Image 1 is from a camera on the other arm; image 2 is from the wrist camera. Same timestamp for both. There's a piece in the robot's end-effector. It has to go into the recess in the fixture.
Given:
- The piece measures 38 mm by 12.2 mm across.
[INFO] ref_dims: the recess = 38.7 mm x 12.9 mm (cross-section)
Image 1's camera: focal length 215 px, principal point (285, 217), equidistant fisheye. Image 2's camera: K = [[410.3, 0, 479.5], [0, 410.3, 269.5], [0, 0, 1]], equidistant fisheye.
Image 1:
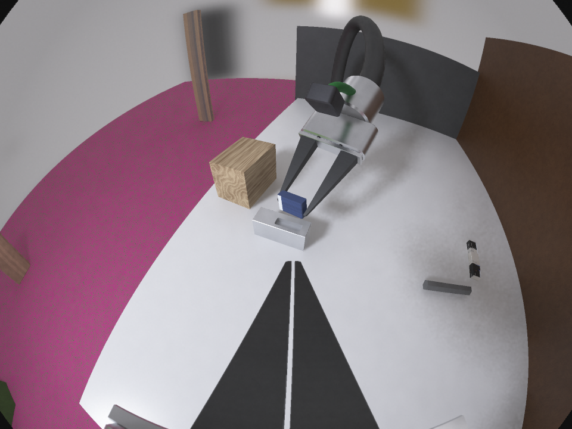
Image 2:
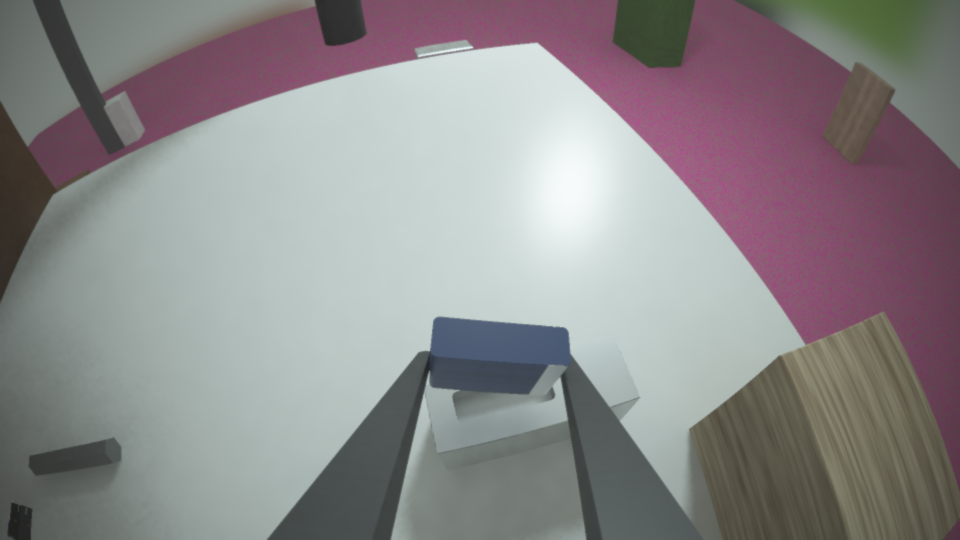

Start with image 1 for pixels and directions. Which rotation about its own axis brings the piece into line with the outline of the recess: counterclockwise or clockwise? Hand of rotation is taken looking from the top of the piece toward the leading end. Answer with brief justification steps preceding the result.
Across its leading end, its midline runs from (281, 206) to (305, 216)
Matched to the recess, that would run from (280, 208) to (306, 214)
So it's rolled about 16° clockwise
So: counterclockwise
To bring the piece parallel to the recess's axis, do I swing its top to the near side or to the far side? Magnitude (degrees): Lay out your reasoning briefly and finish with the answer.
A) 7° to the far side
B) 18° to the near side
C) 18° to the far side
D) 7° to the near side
If it were straight, the piece would be seen about 43° from end-on
It's seen about 50° from end-on
Its top leans 50 - 43 = 7° to the far side, so its leading end points to the near side
So: D
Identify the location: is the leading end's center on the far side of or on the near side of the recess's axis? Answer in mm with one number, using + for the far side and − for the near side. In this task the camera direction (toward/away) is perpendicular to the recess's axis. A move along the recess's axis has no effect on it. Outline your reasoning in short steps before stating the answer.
Image 1: leading end at (293, 211), recess at (288, 224)
Image 2: leading end at (489, 374), recess at (503, 396)
Let g be the gap along the axis, d the offset away from image 1's camera, and s the offset to the right in image 1
s ≈ 5.8 mm
In image 1 it looks 17.4 mm out along the axis: 0.64 g + 0.77 d - 0.01 s = 17.4
In image 2 it looks 6.7 mm out along the axis: 0.35 g - 0.74 d - 0.57 s = 6.7
Solving: g = 27.8 mm, d = -0.4 mm
So: -0.4
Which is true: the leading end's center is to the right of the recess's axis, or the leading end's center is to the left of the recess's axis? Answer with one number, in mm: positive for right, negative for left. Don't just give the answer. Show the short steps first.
Leading end at (293, 211), recess at (288, 224)
Gap along the axis ≈ 27.9 mm
Pushed straight in, it lands at (292, 224)
Its miss has a component of 4.1 px right
Scale that way ≈ 0.71 px/mm
Offset = 4.1 / 0.71 = 5.8 mm
So: 5.8
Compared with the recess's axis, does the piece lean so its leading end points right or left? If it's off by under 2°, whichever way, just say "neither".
right
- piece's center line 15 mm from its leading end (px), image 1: (292, 202)
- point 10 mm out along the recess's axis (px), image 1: (288, 219)
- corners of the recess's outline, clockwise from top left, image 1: (277, 217), (302, 225), (299, 232), (274, 223)
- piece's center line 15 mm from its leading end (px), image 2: (497, 355)
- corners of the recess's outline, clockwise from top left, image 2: (451, 392), (546, 369), (556, 398), (458, 423)
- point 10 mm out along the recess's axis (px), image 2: (504, 386)
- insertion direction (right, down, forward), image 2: [0.03, 0.61, 0.79]
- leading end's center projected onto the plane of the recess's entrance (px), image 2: (490, 403)
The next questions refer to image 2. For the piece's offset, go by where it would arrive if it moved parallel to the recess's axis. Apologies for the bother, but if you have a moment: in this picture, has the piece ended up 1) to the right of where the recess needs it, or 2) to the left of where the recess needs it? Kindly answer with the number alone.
2
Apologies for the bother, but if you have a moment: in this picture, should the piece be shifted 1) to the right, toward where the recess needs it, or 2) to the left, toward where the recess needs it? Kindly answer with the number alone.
1
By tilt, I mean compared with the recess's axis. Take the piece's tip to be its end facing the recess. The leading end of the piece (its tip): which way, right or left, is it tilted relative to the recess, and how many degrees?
Left, 9°
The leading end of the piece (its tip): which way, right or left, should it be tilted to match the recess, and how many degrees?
Right, 9°
